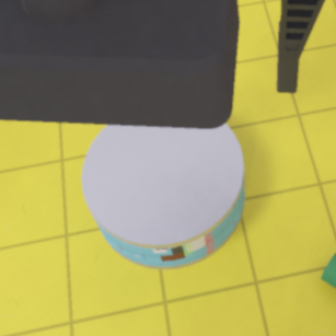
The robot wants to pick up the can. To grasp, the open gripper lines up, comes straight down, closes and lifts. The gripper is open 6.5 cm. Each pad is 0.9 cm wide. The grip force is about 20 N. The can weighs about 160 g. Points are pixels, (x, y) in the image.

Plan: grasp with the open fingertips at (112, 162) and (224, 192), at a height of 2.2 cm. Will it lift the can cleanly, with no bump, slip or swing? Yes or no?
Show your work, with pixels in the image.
Way in: a finger hits the can at (240, 176).
Answer: No
